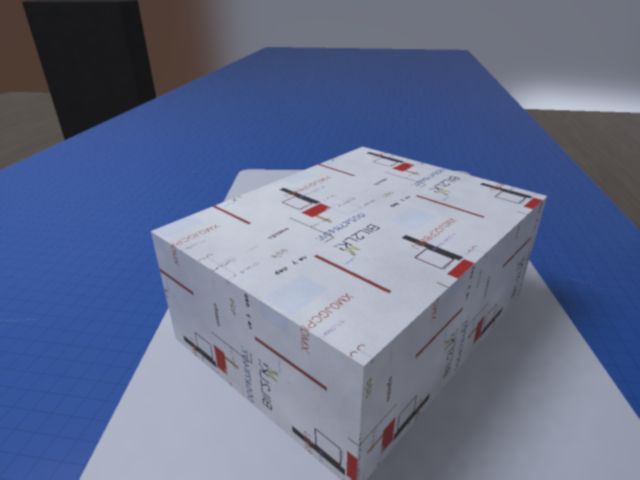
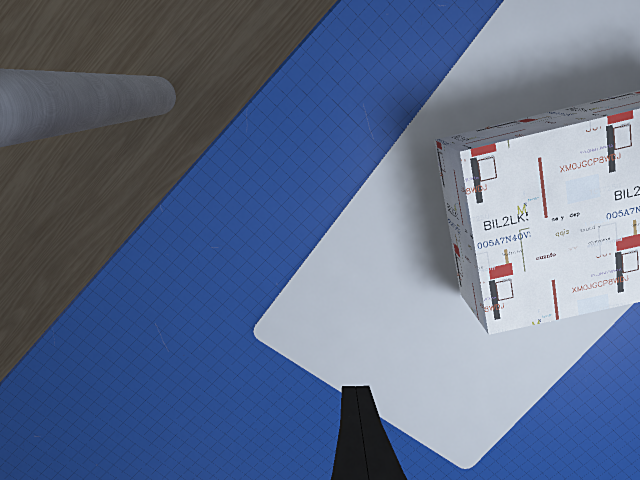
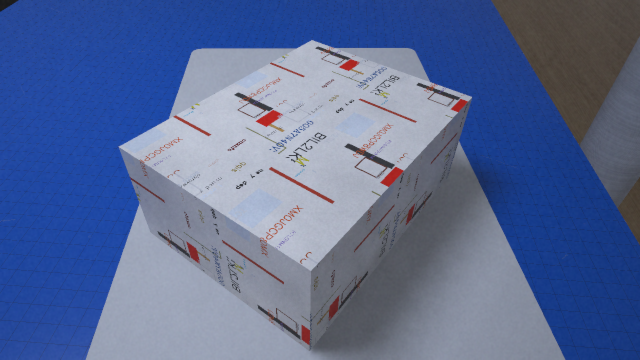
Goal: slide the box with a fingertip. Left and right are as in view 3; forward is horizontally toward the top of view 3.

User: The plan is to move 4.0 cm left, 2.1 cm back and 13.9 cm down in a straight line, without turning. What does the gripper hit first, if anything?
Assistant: Nothing
